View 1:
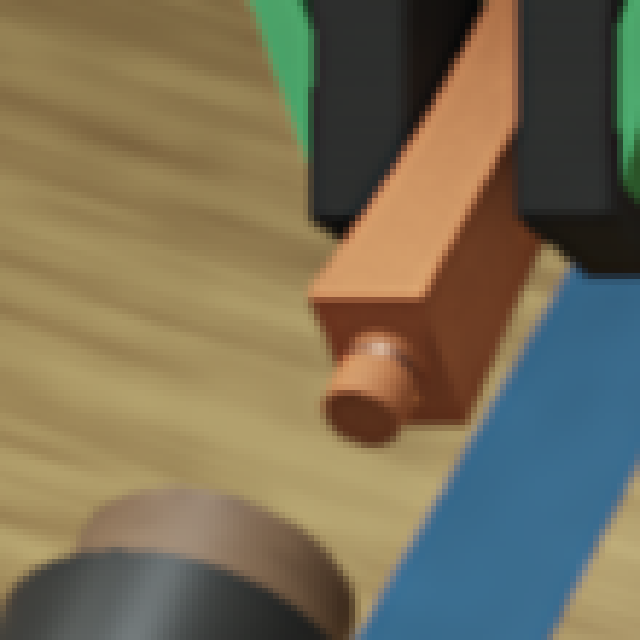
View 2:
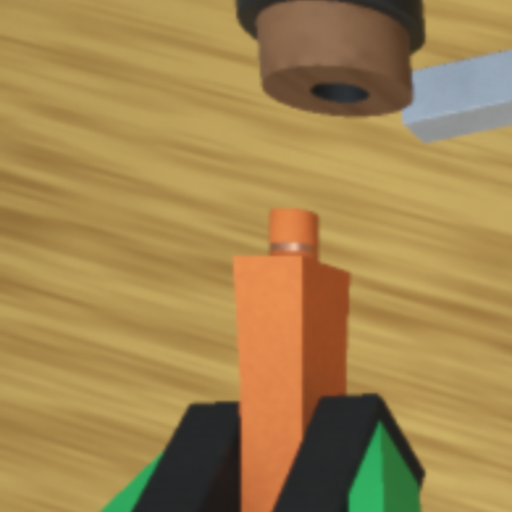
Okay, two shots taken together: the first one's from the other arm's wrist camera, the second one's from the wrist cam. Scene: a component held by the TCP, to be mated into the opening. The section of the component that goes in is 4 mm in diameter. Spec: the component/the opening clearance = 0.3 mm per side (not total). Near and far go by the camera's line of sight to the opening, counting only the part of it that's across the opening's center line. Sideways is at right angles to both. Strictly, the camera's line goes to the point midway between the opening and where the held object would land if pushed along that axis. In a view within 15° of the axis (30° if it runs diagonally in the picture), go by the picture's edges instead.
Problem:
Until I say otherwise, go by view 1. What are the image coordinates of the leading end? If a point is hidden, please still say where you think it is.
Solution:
(360, 418)

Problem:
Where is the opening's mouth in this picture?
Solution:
(220, 587)

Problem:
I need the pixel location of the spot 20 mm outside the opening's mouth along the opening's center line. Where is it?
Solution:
(327, 339)

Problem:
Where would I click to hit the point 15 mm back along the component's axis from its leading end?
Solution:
(448, 254)

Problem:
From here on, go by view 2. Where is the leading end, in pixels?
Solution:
(294, 213)

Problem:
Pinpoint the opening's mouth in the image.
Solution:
(340, 93)

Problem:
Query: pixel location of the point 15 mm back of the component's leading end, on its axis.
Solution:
(295, 377)

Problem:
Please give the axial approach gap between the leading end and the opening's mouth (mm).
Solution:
11.2 mm

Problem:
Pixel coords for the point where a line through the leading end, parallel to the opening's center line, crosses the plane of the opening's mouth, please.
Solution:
(284, 91)

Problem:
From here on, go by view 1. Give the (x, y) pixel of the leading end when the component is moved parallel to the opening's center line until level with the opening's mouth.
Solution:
(301, 564)

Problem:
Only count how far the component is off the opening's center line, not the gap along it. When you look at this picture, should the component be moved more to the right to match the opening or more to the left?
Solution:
left

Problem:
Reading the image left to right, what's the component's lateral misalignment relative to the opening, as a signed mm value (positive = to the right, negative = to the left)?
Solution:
+2.9 mm

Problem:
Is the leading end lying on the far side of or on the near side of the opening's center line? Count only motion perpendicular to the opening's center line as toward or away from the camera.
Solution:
Near side

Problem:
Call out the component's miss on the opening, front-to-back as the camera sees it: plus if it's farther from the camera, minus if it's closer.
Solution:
-3.6 mm

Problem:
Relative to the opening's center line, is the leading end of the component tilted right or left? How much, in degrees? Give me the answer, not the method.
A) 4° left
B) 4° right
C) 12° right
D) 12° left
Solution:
A

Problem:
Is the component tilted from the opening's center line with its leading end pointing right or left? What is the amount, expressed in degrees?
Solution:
Left, 4°
